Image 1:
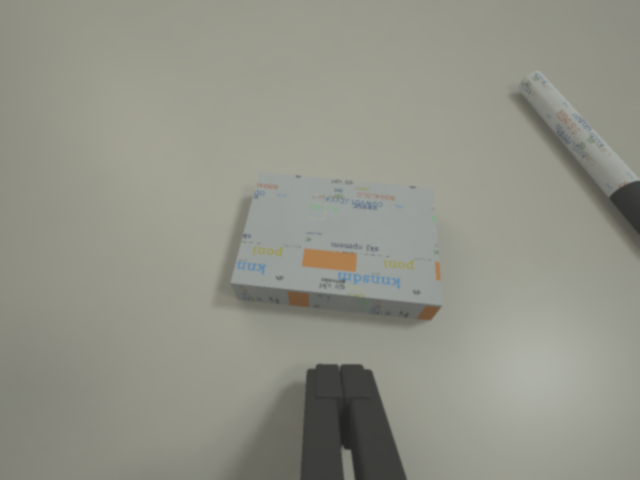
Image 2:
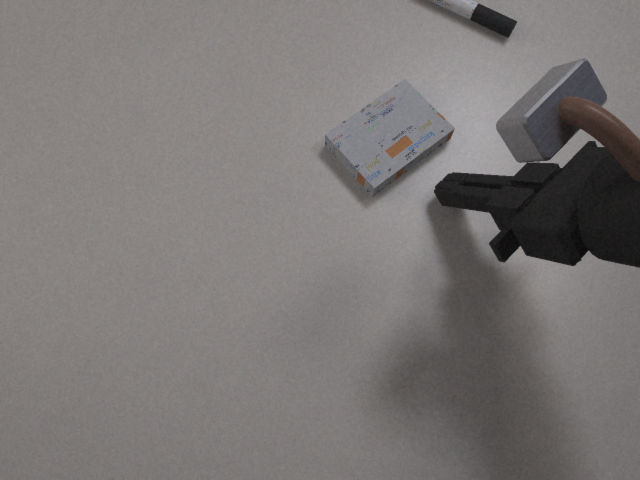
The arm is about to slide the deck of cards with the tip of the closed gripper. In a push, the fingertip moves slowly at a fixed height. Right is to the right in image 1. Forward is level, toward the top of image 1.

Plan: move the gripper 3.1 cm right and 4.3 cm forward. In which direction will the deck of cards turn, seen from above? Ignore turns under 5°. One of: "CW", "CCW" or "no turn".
CCW
